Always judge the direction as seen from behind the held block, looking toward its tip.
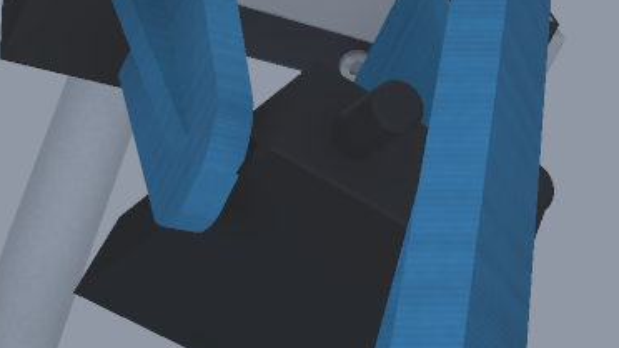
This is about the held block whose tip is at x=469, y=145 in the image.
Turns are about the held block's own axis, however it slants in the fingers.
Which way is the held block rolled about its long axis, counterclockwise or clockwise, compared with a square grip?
Counterclockwise
